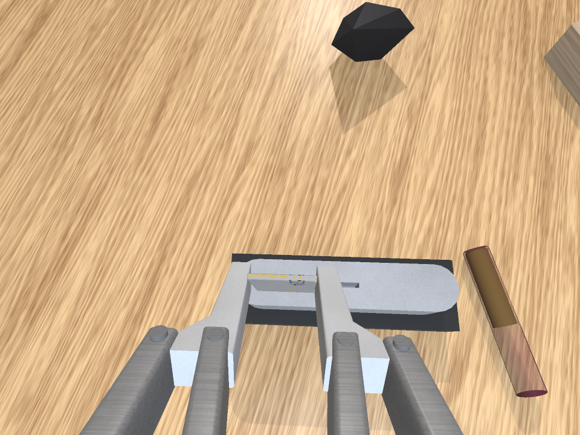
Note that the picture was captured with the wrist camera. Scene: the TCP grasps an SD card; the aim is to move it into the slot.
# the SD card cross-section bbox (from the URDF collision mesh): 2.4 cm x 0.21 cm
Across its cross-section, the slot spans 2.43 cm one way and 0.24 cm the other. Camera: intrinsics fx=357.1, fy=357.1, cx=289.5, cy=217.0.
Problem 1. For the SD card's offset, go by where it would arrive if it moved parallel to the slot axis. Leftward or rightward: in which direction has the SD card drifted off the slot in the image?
Leftward

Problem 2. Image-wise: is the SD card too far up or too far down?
Too far down

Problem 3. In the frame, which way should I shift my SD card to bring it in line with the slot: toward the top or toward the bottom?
top
